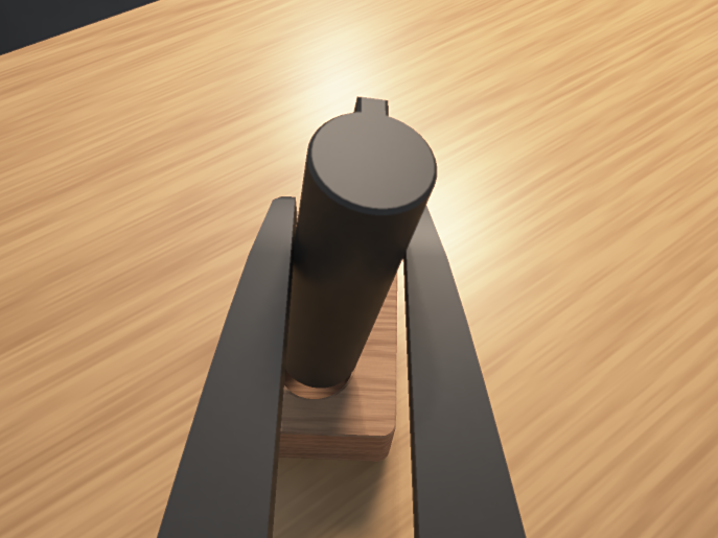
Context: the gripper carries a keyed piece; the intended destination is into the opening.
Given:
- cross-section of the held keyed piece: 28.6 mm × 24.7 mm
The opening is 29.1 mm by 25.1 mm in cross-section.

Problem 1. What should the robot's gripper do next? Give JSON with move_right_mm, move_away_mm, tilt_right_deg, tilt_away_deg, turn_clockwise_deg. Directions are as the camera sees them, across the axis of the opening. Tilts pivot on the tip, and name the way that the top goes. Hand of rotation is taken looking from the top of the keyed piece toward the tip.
{"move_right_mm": -1.5, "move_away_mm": 0.9, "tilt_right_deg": -8, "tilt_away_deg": 1, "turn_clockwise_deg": 2}
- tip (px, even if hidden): [319, 350]
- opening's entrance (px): [315, 360]
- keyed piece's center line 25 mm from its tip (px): [329, 315]
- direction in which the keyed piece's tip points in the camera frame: [-0.18, 0.54, 0.82]
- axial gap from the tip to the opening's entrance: 9.8 mm
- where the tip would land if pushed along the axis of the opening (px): [320, 362]
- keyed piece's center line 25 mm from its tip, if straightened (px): [316, 315]
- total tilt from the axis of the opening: 8°
